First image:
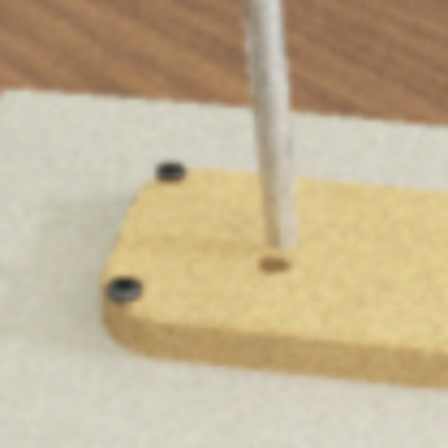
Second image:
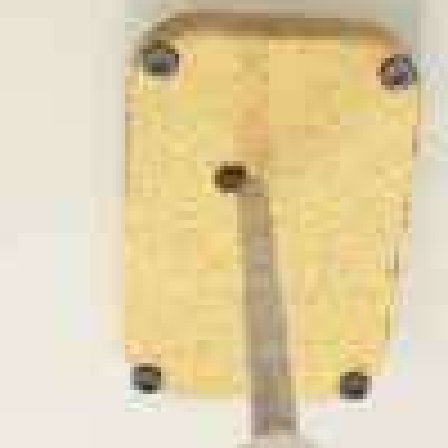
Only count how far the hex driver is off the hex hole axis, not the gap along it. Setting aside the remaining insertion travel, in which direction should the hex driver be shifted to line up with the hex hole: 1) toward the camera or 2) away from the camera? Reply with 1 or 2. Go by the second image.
1
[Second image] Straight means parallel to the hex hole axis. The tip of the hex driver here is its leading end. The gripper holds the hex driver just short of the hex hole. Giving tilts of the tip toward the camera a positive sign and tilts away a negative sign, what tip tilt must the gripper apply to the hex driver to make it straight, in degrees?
+7°
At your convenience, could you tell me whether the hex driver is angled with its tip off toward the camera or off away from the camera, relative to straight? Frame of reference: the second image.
Away
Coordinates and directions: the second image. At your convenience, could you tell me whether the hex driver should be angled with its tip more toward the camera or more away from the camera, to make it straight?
Toward
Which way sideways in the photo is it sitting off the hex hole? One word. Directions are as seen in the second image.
right
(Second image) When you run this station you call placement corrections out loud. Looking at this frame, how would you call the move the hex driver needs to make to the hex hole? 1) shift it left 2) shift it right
1
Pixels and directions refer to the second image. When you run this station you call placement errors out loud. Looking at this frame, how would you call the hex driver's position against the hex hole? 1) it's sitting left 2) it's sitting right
2
